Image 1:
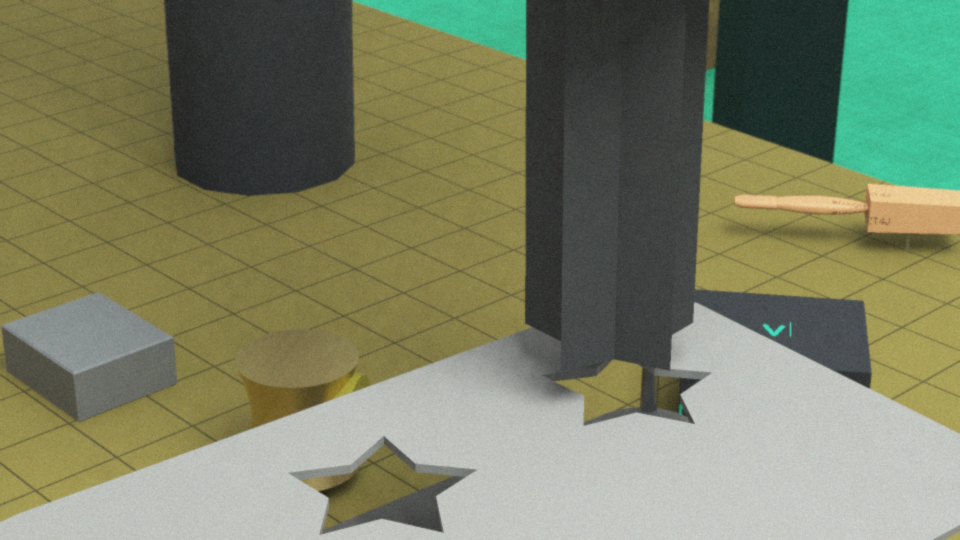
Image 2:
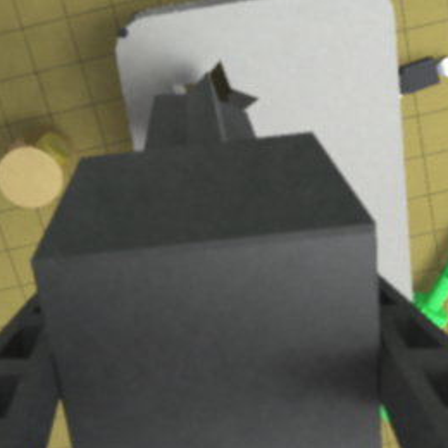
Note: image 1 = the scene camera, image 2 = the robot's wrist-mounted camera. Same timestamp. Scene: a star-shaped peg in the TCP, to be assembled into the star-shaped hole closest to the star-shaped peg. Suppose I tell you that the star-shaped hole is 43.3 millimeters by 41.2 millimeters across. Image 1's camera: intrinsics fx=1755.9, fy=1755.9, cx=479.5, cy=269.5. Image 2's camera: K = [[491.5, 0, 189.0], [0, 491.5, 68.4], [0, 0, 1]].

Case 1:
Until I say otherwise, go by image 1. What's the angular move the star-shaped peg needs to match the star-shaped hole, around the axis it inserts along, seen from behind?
2 degrees counterclockwise
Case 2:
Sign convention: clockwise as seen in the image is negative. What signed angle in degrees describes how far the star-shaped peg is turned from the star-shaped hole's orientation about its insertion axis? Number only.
-2
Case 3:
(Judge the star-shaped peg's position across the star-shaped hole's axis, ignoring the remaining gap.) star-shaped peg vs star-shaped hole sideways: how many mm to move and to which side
5 mm, right
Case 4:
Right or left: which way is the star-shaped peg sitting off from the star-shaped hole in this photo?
left
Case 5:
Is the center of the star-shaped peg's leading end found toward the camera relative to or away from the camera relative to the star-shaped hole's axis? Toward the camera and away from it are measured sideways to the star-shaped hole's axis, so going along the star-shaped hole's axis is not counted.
away
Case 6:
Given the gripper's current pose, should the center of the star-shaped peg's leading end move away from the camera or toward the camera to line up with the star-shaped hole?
toward
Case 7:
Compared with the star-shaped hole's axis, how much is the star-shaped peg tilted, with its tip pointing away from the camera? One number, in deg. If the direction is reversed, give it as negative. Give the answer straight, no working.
0
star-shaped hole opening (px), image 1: [630, 387]
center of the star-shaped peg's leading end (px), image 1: [610, 335]
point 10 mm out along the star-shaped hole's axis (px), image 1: [632, 351]
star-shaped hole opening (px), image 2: [212, 106]
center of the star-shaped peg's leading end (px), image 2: [197, 117]
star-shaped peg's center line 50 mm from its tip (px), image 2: [201, 165]
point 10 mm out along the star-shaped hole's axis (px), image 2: [213, 112]
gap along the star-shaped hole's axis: 12 mm
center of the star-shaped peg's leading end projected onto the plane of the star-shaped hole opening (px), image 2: [197, 109]
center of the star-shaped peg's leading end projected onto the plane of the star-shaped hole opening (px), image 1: [609, 376]
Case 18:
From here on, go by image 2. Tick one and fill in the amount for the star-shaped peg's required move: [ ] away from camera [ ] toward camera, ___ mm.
Toward camera, 1 mm
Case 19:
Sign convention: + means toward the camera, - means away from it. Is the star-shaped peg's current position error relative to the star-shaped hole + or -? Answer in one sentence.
The error is -.
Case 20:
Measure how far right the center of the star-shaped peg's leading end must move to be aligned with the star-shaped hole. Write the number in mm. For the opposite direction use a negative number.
+7
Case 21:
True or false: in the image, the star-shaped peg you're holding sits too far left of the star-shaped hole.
True
